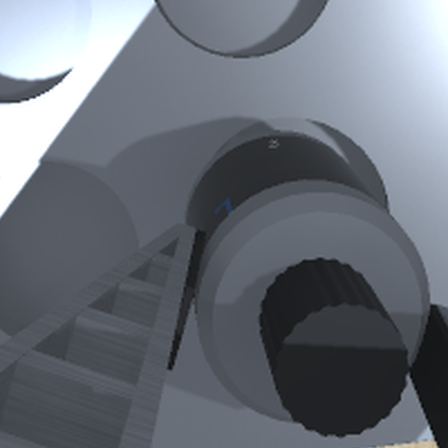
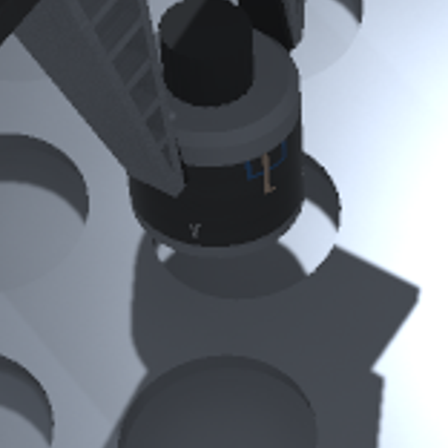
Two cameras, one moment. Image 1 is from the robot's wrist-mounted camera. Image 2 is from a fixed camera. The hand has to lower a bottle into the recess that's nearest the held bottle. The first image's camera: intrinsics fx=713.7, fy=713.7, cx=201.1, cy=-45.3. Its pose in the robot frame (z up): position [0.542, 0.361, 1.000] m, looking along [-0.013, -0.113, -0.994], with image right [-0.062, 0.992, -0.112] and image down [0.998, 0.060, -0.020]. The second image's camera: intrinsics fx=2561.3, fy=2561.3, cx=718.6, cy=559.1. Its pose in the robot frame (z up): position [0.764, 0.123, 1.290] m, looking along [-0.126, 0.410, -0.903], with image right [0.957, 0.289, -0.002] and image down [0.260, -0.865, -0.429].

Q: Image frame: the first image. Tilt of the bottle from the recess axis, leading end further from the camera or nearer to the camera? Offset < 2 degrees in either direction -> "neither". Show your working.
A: Leading end at (273, 216)
30 mm back along its center line: (311, 301)
If it were straight, that would be at (271, 287)
The difference has a component of 14.2 px further from the camera
At about 7.0 px/mm, that's 14.2 / 7.0 = 2.0 mm
Its tail end leans asin(2.0 / 30) = 4° that way, so its leading end points nearer to the camera
Answer: Nearer
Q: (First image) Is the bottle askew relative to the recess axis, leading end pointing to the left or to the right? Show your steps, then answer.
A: Leading end at (273, 216)
30 mm back along its center line: (311, 301)
If it were straight, that would be at (271, 287)
The difference has a component of 40.3 px to the right
At about 7.0 px/mm, that's 40.3 / 7.0 = 5.8 mm
Its tail end leans asin(5.8 / 30) = 11° that way, so its leading end points to the left
Answer: Left
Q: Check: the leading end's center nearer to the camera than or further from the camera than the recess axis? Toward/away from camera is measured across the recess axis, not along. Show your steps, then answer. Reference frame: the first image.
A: The first image: leading end at (273, 216), recess at (291, 213)
The second image: leading end at (218, 200), recess at (245, 217)
Let g be the gap along the axis, d the offset away from the first image's camera, and s the offset to the right in the first image
s ≈ -3.4 mm
In the first image it looks 0.5 mm out along the axis: 0.32 g + 0.95 d + 0.03 s = 0.5
In the second image it looks 4.6 mm out along the axis: 0.57 g - 0.43 d + 0.7 s = 4.6
Solving: g = 10.1 mm, d = -2.8 mm
Answer: Nearer
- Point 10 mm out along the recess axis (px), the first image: (292, 231)
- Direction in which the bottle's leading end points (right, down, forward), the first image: [-0.08, -0.05, 1.00]
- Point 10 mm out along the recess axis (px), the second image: (237, 189)
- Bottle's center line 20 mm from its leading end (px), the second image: (212, 128)
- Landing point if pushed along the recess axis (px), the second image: (227, 229)
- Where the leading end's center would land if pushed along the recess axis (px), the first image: (274, 198)
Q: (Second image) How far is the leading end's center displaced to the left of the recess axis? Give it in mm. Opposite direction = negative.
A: 4.2
